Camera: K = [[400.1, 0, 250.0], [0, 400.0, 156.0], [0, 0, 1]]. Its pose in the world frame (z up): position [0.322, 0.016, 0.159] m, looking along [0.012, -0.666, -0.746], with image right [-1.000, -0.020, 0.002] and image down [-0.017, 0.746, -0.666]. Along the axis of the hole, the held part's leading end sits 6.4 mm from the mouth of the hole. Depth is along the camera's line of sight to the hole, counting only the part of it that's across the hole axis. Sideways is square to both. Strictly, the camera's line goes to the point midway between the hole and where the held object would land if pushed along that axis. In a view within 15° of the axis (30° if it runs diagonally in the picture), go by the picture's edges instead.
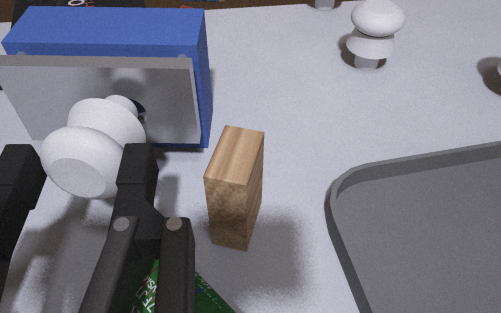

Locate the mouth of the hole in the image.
[127, 112]
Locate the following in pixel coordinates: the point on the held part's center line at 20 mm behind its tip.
[102, 139]
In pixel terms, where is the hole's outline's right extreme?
[145, 118]
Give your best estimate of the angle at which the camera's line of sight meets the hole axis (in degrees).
45
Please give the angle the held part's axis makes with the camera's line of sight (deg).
43
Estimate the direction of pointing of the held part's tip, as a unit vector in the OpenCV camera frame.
[0.12, -0.66, 0.74]
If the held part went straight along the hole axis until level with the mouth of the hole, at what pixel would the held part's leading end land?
[124, 99]
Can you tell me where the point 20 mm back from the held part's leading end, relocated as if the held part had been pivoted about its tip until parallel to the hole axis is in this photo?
[108, 143]
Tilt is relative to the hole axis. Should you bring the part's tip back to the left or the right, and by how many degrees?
The left, 8°
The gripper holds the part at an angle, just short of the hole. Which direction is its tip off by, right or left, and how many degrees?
Right, 8 degrees
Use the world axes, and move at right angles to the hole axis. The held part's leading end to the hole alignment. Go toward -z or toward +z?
-z
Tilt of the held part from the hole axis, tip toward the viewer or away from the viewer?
away
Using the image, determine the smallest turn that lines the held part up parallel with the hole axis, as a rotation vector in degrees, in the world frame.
[-6, 0, 5]
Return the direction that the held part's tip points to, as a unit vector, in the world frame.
[-0.10, -0.99, -0.11]
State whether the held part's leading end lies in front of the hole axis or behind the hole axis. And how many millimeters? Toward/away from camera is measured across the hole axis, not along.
6.9 mm in front
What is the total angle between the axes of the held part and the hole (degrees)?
8
